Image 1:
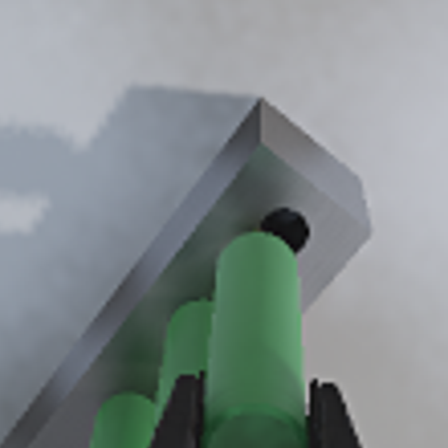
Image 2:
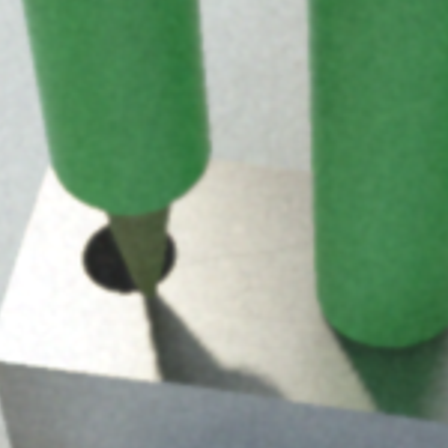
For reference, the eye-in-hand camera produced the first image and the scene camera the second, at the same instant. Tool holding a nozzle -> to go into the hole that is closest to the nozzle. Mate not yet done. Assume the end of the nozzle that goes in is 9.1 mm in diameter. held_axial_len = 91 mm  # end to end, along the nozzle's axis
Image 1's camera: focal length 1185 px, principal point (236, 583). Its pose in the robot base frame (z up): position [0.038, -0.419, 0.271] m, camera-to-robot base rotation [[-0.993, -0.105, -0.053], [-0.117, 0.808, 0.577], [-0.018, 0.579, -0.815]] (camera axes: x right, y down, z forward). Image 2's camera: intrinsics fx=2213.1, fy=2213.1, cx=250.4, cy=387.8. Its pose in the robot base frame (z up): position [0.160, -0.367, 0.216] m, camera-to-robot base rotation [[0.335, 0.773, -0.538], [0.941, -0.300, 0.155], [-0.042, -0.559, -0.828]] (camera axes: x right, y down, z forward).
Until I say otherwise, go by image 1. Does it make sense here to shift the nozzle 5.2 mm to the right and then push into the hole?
Yes. It's already straight, so go ahead.
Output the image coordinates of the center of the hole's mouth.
(284, 232)
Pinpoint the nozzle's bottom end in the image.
(258, 232)
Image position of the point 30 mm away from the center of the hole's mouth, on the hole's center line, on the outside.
(286, 289)
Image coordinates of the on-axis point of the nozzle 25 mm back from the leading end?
(257, 278)
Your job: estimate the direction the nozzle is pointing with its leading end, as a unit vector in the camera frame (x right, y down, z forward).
[0.02, -0.58, 0.81]
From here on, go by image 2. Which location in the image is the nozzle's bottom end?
(148, 292)
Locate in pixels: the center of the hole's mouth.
(128, 255)
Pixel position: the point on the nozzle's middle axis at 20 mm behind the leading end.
(132, 165)
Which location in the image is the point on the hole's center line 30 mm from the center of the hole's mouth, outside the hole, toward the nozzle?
(100, 55)
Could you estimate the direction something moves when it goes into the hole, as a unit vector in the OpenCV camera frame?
[0.04, 0.56, 0.83]
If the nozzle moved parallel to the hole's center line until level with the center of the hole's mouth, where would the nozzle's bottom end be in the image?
(149, 292)
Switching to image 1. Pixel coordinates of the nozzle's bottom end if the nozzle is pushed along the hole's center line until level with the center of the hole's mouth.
(258, 232)
